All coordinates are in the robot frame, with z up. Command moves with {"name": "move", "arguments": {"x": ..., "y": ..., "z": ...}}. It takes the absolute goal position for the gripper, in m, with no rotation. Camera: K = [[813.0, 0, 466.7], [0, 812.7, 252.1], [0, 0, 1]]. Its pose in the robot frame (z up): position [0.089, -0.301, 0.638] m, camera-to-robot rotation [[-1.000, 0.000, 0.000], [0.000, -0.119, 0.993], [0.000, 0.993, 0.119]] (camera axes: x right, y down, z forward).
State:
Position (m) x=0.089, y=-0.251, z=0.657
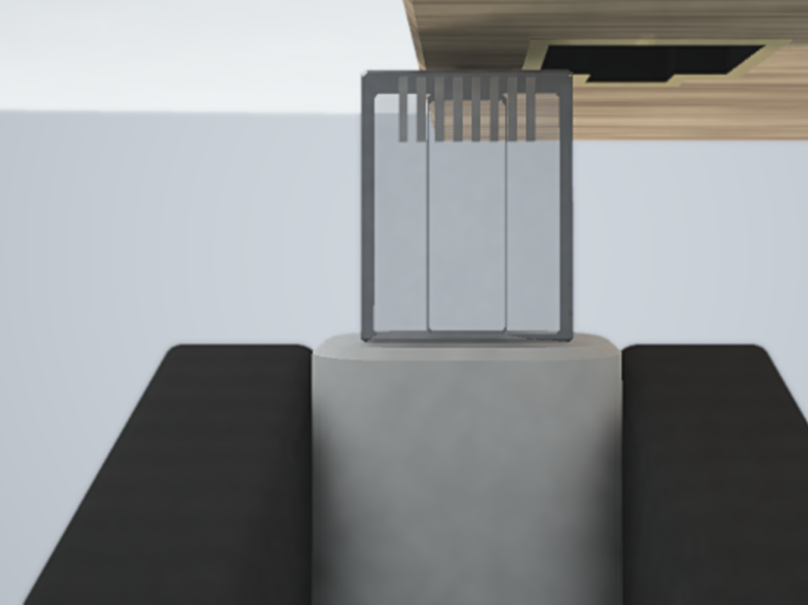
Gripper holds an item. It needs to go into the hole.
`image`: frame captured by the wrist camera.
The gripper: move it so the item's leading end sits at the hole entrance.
{"name": "move", "arguments": {"x": 0.078, "y": -0.250, "z": 0.656}}
